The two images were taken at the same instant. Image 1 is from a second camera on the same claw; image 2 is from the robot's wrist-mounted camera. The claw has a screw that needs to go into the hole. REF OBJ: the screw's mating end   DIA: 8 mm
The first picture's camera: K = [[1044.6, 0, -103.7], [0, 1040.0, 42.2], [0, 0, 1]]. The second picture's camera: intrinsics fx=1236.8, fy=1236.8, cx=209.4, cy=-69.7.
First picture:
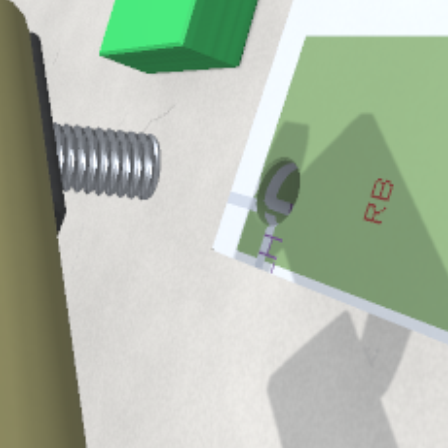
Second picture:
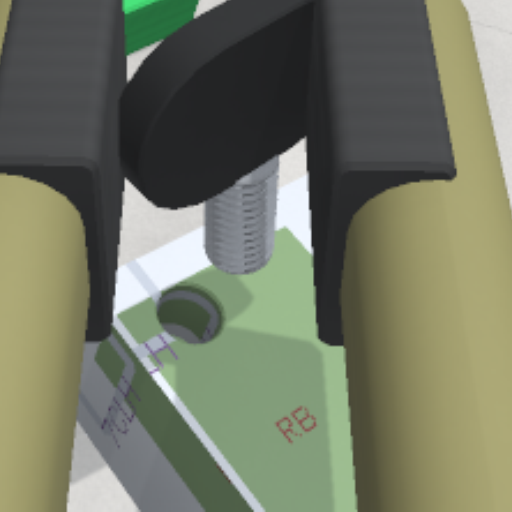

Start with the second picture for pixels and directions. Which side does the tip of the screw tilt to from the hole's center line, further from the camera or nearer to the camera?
Further
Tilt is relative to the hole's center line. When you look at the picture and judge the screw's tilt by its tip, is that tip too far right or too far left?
The tip is too far right.
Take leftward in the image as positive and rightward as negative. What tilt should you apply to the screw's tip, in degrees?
13.3°
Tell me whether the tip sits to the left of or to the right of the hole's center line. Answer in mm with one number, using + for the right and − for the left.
2
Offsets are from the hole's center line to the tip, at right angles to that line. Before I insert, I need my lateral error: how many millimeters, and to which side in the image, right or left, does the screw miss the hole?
2 mm, right
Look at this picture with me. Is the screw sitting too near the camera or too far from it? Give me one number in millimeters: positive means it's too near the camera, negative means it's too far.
+4 mm
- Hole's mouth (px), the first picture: (275, 192)
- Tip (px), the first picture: (150, 167)
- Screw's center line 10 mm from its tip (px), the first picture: (65, 157)
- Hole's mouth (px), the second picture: (190, 312)
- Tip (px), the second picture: (238, 247)
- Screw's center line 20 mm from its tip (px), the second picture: (242, 125)
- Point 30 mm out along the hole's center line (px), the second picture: (258, 150)
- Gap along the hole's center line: 19 mm
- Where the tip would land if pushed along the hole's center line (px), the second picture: (195, 346)
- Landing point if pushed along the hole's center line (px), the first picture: (289, 216)
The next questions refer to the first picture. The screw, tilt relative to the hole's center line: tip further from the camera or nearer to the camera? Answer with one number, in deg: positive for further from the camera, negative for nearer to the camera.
-7.5
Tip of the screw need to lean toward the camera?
No
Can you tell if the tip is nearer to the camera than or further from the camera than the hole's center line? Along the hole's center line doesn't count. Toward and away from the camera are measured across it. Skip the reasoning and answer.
Nearer
